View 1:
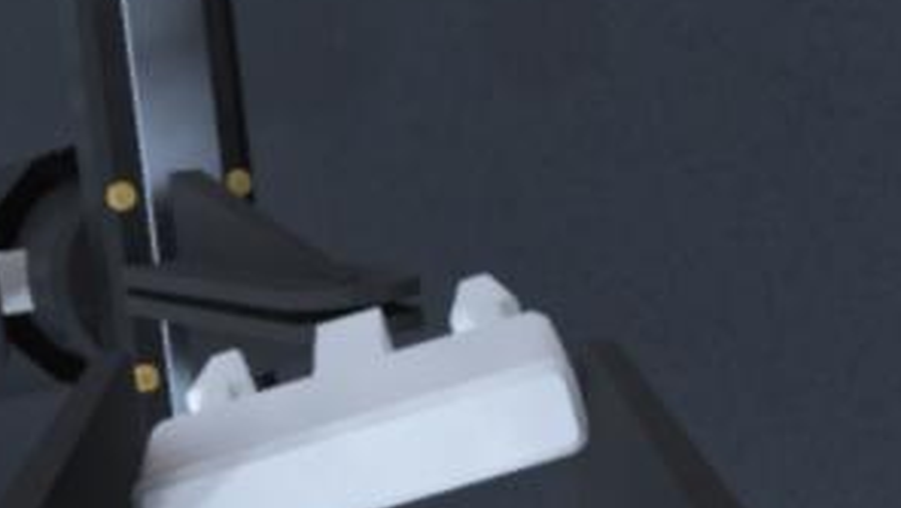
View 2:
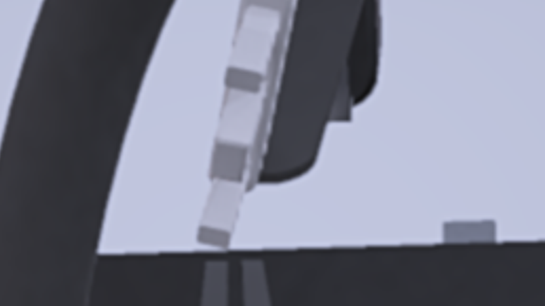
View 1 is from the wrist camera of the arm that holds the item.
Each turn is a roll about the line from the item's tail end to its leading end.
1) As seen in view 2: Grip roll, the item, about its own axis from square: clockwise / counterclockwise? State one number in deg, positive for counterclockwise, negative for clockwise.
-16

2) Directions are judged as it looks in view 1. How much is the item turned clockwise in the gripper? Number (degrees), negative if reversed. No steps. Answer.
-16

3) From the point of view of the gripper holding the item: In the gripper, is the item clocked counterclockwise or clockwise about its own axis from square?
counterclockwise

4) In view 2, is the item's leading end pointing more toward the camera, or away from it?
toward

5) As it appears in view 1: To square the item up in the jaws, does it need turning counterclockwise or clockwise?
clockwise
